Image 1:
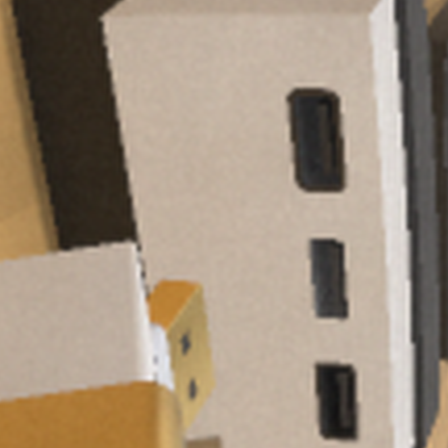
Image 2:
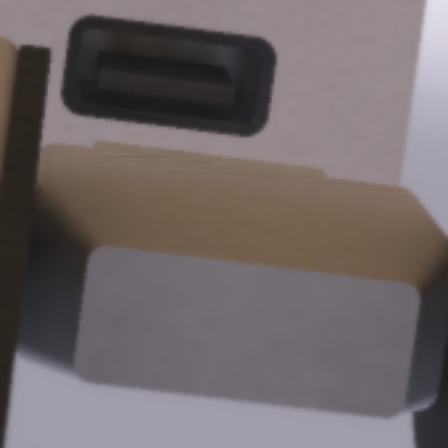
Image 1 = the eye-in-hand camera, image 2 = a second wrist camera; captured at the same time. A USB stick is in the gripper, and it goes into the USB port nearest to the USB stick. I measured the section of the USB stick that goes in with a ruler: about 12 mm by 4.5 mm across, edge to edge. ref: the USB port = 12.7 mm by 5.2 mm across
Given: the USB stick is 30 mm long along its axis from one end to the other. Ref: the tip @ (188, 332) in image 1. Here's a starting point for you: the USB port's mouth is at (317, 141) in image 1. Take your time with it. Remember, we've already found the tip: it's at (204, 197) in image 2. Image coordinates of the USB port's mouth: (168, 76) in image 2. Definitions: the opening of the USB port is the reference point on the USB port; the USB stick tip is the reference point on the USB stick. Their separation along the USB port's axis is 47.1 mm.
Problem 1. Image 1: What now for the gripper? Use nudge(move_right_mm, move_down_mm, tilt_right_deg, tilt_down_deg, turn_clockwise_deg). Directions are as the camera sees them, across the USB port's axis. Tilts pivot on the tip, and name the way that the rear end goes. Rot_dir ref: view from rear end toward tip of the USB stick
nudge(-0.1, 0.0, 0, 0, 0)
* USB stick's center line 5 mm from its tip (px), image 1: (170, 360)
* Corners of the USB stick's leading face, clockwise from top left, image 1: (160, 277), (203, 281), (216, 386), (175, 381)
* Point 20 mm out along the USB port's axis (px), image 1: (271, 210)
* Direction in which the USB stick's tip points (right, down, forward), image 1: [0.43, -0.53, 0.73]
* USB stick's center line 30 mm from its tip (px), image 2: (246, 330)
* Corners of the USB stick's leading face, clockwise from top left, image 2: (93, 138), (326, 168), (314, 254), (82, 225)
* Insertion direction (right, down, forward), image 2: [-0.07, -0.10, 0.99]
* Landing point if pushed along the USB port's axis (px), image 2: (168, 77)
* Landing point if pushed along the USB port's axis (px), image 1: (318, 141)
